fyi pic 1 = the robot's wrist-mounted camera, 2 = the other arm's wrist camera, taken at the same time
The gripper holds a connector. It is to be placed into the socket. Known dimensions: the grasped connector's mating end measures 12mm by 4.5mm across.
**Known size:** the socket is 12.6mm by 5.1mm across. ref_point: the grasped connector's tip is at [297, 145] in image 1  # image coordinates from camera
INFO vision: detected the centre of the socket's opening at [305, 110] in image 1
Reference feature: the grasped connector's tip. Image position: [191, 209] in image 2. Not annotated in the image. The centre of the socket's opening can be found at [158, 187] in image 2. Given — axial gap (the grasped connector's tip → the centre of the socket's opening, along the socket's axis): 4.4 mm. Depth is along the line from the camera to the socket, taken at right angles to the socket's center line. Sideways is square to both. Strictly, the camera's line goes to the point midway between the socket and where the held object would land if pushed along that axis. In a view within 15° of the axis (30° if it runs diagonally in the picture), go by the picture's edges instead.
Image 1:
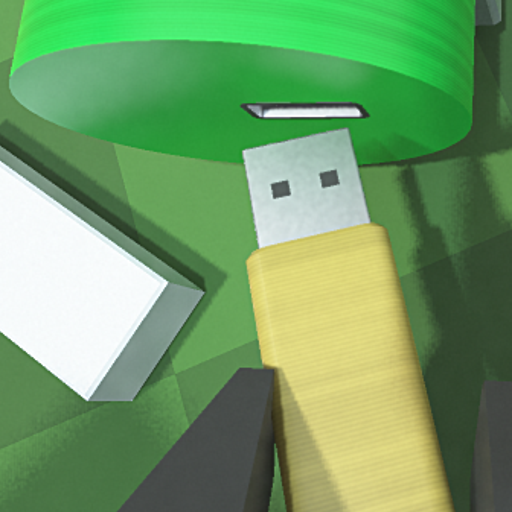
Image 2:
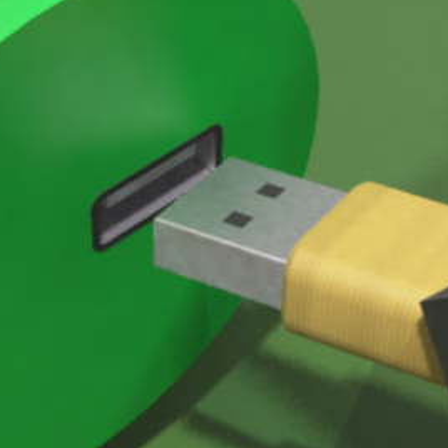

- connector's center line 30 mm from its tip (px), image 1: [352, 418]
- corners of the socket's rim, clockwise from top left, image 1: [245, 105], [353, 103], [363, 116], [260, 117]
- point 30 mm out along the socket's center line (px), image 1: [281, 386]
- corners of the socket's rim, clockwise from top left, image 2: [98, 202], [215, 130], [214, 173], [100, 246]
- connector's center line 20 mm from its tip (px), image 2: [418, 284]
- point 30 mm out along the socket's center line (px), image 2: [427, 405]
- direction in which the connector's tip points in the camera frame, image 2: [-0.87, -0.28, 0.41]
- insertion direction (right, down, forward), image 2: [-0.68, -0.53, 0.50]
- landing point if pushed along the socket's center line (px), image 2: [155, 180]
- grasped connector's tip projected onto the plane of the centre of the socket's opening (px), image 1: [300, 108]

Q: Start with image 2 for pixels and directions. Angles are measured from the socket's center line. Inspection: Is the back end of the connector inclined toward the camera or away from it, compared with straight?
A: The back end is inclined 4.2° away from the camera.

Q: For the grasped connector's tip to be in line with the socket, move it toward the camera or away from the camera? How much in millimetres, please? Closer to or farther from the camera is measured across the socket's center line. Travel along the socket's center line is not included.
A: away, 1 mm

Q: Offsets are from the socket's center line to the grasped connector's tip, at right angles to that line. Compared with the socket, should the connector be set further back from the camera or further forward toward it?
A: Further back

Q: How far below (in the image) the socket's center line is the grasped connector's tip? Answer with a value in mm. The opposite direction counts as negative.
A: 0

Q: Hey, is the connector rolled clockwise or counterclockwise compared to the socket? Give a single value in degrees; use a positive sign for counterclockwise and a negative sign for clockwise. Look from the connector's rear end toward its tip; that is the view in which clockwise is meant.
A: -12.7

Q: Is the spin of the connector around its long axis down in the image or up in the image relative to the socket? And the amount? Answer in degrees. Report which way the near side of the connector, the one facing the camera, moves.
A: up, 12.7 deg

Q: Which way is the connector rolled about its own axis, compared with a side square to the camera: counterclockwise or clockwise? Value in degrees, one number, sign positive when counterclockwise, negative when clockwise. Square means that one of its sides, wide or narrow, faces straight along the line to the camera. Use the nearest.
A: +34.4
